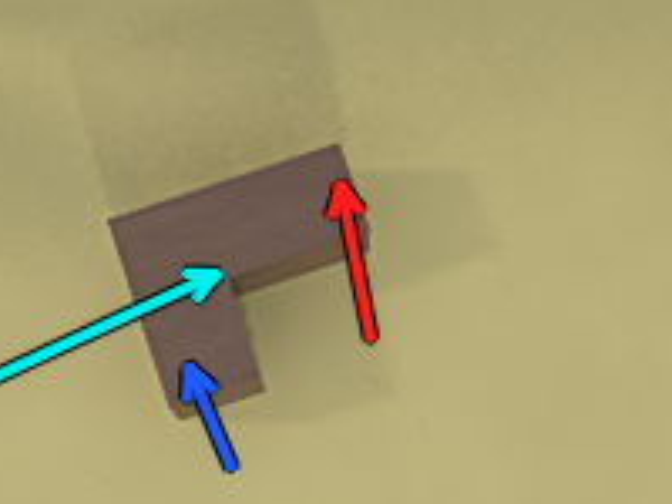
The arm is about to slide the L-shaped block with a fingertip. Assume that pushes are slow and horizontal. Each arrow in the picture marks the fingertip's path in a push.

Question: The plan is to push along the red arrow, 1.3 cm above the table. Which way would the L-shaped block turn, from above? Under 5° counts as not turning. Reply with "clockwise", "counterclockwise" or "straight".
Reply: counterclockwise
